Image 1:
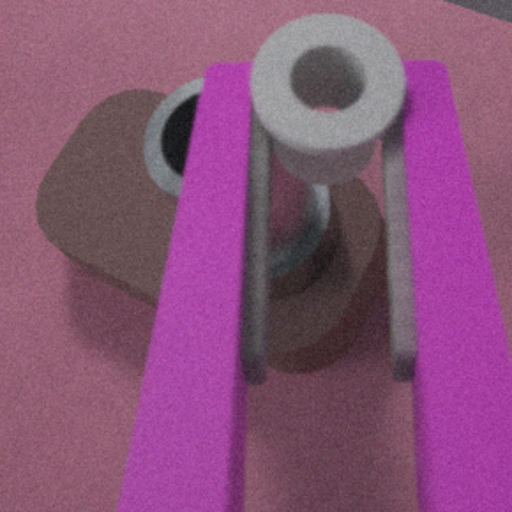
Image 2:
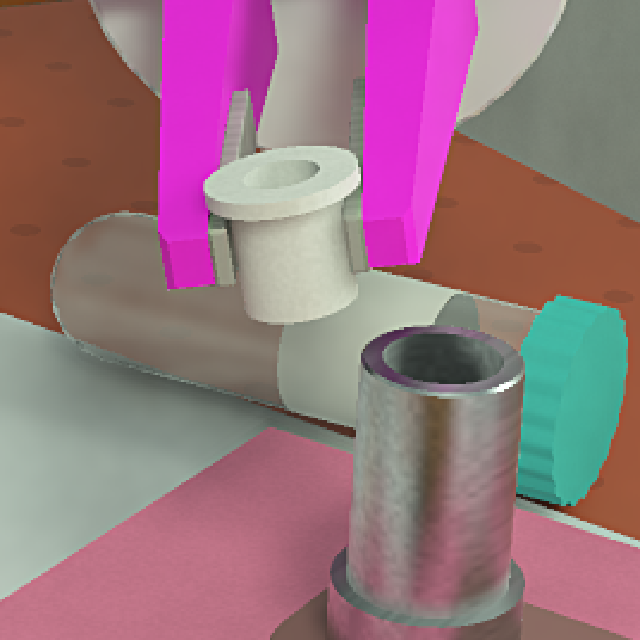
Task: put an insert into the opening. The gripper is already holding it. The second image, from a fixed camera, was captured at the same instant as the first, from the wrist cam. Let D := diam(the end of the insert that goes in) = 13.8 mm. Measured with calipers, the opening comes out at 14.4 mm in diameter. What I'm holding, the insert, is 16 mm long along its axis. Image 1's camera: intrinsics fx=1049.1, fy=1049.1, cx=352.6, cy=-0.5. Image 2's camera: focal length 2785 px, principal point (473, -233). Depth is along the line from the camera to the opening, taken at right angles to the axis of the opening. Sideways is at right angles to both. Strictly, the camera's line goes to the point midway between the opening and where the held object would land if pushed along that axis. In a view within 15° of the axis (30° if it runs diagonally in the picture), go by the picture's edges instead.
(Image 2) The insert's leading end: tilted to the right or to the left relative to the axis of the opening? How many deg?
12 deg right

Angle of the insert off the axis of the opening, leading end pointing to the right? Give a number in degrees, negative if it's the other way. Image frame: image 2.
12

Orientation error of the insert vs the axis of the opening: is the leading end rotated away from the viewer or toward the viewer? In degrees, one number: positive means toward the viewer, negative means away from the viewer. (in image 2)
0

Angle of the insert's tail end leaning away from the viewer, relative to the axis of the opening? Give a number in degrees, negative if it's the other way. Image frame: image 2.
0

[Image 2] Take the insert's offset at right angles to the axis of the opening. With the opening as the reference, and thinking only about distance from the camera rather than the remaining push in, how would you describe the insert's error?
Further from the camera than the target

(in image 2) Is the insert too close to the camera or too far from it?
Too far

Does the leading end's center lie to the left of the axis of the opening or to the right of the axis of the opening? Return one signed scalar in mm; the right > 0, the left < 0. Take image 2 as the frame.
-17.3

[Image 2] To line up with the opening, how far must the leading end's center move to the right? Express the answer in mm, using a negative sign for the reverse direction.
17.3

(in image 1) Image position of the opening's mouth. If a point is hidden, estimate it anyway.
(209, 134)

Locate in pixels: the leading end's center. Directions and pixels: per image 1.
(325, 137)

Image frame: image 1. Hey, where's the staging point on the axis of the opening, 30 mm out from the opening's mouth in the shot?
(137, 21)

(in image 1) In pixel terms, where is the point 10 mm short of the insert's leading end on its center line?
(326, 102)

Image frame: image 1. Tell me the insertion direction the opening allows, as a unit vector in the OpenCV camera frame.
[0.17, 0.54, 0.82]

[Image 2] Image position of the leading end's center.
(302, 299)

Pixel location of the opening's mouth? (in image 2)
(443, 358)

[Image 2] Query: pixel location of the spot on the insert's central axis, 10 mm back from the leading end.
(288, 221)

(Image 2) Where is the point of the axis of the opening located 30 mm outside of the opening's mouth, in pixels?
(460, 119)

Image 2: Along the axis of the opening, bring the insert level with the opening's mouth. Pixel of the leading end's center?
(300, 332)

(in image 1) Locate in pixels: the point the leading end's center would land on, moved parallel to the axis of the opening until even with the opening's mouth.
(331, 151)
